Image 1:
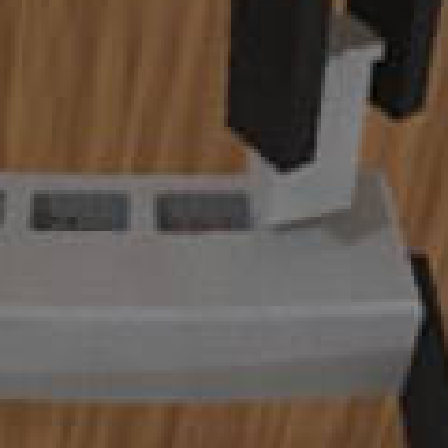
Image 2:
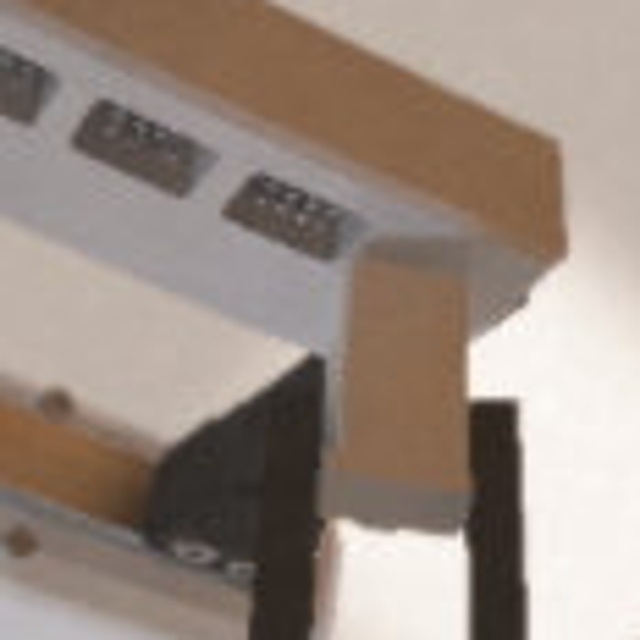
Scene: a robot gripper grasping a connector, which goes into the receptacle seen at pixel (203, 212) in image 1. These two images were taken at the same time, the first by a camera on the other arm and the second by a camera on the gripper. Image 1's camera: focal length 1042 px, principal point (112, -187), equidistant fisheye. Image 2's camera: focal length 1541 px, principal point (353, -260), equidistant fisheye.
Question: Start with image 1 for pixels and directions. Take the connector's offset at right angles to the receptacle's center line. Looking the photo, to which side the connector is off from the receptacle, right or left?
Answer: Right
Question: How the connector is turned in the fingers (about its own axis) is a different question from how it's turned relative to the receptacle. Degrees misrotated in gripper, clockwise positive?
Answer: +15.9°
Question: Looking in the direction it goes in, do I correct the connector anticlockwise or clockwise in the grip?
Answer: anticlockwise
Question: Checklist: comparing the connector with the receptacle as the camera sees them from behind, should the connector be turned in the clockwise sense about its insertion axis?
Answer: Yes
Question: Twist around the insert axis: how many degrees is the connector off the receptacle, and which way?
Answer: 15.7°, counterclockwise
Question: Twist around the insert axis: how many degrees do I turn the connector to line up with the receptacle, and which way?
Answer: 15.7°, clockwise
